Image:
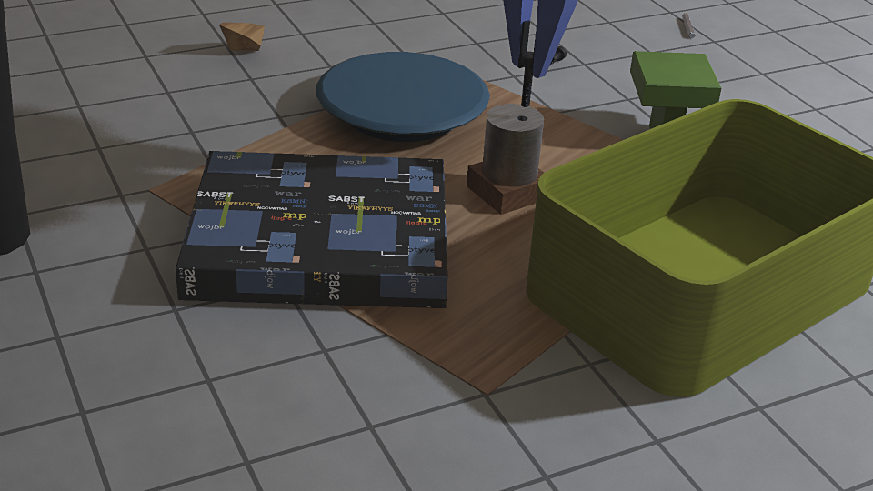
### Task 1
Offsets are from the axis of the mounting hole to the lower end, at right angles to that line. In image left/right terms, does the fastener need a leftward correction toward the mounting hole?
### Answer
Yes
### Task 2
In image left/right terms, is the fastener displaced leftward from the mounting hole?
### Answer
No
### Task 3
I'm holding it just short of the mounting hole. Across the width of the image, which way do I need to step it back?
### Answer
To the left.
